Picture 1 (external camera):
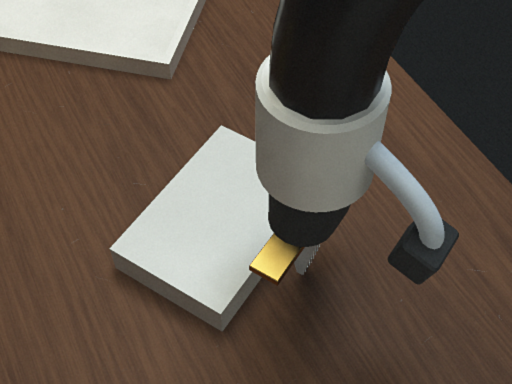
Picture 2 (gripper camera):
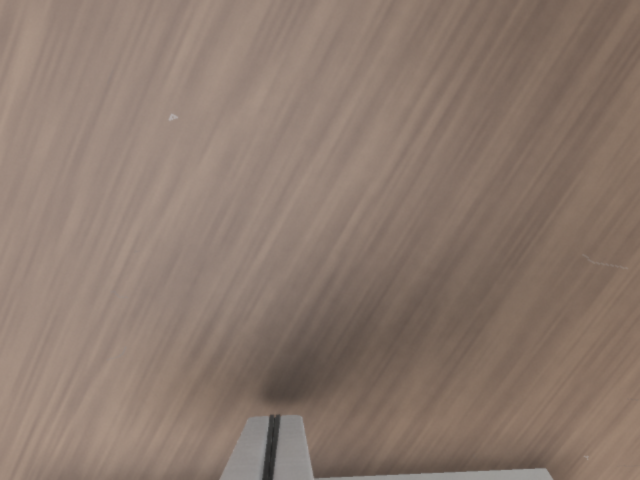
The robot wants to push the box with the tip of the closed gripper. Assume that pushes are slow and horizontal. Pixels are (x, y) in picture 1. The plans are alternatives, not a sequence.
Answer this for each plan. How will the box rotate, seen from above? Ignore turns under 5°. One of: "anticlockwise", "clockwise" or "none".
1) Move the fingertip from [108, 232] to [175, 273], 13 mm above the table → anticlockwise
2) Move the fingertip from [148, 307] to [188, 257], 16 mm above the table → none
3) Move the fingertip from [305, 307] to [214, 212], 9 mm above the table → none
